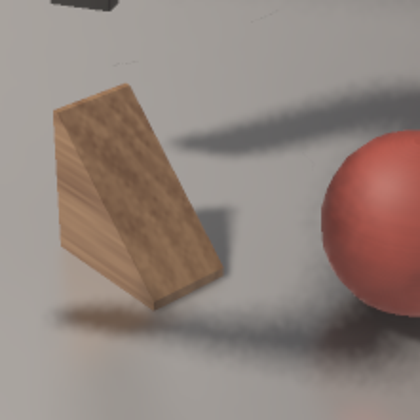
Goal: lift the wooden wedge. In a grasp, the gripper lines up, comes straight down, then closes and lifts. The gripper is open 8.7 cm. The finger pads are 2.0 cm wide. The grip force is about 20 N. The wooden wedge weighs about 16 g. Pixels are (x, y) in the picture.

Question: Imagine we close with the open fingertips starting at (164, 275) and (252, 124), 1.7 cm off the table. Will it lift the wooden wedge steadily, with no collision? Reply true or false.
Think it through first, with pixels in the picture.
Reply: Way in: clear.
The fingers overlap it by 0.7 cm from their tips.
They meet a corner or a slope.
That's too steep for friction to hold.
Answer: false
